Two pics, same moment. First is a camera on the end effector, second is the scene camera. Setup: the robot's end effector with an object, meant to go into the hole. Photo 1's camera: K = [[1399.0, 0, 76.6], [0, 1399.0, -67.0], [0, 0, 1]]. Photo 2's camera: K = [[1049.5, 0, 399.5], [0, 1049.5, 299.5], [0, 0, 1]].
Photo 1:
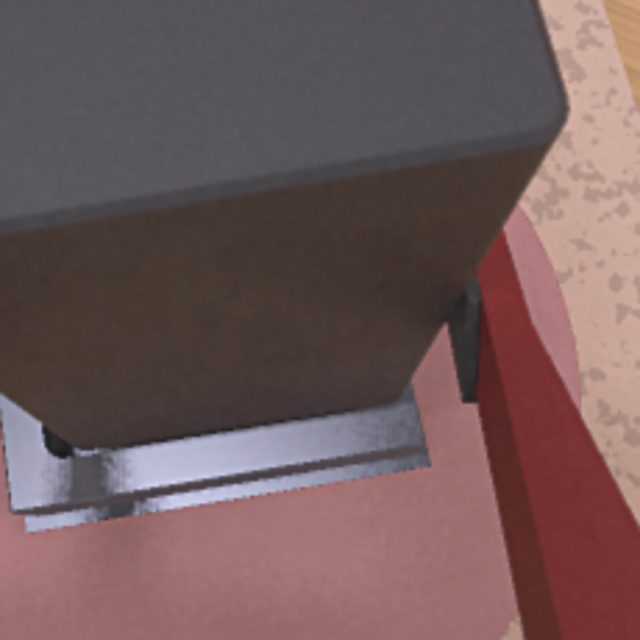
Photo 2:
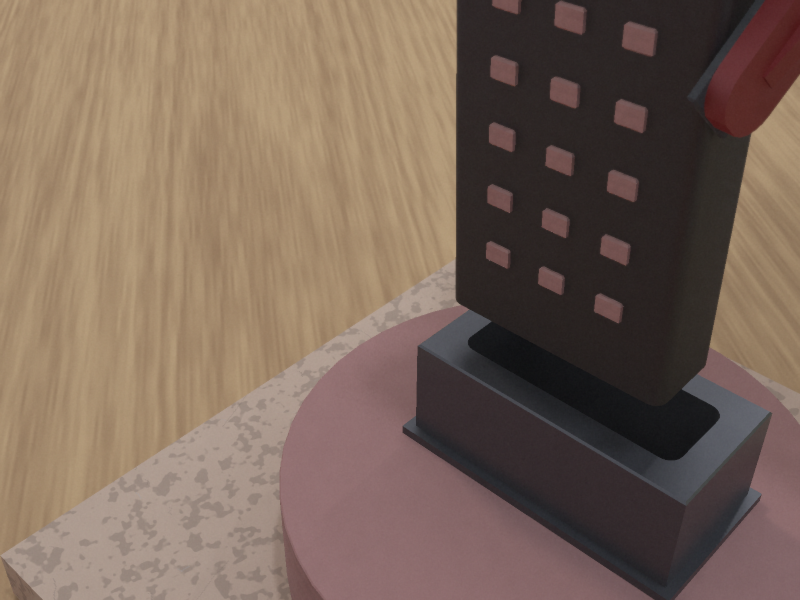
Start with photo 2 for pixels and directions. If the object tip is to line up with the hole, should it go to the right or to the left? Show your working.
Bottom at x=575, y=331, hole at x=588, y=376
Gap along the axis ≈ 8.0 mm
Pushed straight in, it lands at x=570, y=363
Its miss has a component of 19.7 px to the left
Scale that way ≈ 5.28 px/mm
Offset = 19.7 / 5.28 = 3.7 mm
Answer: Right
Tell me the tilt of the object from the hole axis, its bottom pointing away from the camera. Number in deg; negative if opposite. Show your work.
If it were straight, the object would be seen about 51° from end-on
It's seen about 51° from end-on
Its top leans 51 - 51 = 0°
Answer: 0
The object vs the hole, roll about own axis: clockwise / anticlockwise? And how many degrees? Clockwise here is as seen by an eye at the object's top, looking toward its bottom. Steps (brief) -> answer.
Across its bottom, its midline runs from x=481, y=283 to x=681, y=385
Matched to the hole, that would run from x=480, y=283 to x=682, y=385
So it's rolled about 0°
Answer: 0°
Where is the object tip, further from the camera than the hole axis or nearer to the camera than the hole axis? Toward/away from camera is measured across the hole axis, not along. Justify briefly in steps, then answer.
Bottom at x=575, y=331, hole at x=588, y=376
Gap along the axis ≈ 8.0 mm
Pushed straight in, it lands at x=570, y=363
Its miss has a component of 10.4 px further from the camera
Scale that way ≈ 3.4 px/mm
Offset = 10.4 / 3.4 = 3.1 mm
Answer: Further
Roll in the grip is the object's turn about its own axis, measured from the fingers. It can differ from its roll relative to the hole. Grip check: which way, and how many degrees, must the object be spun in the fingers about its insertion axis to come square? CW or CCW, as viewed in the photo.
CW 11°
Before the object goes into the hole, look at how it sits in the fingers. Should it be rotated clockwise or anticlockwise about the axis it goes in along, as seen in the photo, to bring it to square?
It should be rotated clockwise.
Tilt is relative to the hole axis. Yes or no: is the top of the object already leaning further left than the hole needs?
yes
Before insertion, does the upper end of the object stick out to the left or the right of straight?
left
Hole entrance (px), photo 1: x=196, y=370
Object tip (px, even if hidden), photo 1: x=226, y=364
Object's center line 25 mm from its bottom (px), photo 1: x=219, y=334
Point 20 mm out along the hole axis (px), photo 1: x=185, y=353
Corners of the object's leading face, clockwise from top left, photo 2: x=455, y=301, x=506, y=266, x=705, y=363, x=657, y=409
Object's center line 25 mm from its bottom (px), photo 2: x=585, y=220
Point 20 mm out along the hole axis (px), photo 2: x=601, y=293
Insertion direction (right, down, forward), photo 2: [0.00, 0.79, 0.61]
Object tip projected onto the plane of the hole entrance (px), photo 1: x=229, y=370
